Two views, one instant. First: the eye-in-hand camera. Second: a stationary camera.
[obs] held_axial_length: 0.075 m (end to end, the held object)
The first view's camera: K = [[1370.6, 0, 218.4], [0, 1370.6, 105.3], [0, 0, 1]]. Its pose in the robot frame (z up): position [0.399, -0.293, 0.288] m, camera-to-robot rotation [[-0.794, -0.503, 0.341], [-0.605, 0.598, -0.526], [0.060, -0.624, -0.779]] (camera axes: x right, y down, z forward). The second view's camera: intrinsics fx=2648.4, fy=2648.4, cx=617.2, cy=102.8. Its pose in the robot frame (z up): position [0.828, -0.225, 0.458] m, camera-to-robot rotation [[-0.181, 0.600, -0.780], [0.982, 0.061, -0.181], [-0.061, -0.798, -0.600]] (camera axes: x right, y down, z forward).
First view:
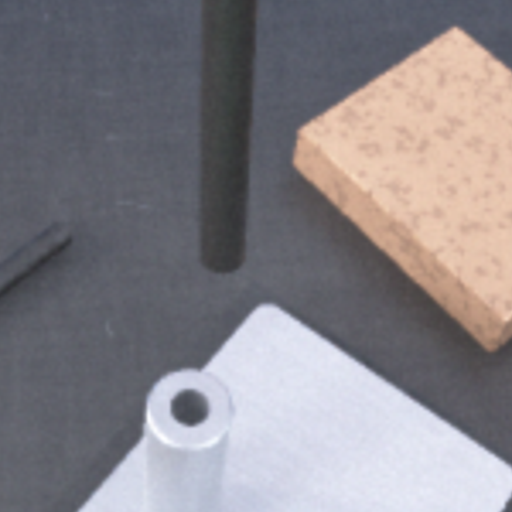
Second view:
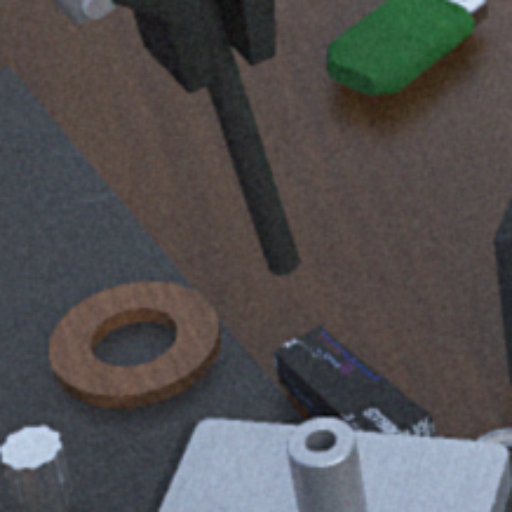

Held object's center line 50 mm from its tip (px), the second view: (221, 74)

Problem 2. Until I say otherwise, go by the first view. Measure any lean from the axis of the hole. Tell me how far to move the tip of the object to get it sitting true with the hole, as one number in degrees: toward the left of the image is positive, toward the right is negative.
3°
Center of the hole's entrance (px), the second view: (320, 441)
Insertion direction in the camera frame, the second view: [0.06, 0.80, 0.60]
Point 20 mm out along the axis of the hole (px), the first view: (195, 349)
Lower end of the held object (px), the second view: (283, 263)
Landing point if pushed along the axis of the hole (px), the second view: (314, 434)
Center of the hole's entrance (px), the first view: (190, 407)
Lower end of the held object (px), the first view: (222, 255)

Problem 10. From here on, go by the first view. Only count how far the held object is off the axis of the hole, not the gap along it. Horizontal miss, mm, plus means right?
2.4 mm

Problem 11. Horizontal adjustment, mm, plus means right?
-2.4 mm
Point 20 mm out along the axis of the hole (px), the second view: (308, 369)
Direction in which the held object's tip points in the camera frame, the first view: [-0.02, 0.71, 0.70]
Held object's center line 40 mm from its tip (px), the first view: (228, 43)
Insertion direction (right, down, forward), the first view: [-0.06, 0.62, 0.78]

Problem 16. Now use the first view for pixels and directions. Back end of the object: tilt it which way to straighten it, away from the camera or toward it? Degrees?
Toward the camera, 6°

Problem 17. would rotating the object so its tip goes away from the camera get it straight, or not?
yes

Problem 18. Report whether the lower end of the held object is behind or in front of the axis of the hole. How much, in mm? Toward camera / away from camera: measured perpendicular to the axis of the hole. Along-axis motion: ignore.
Behind, 0.6 mm
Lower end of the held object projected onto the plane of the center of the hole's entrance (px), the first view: (205, 405)
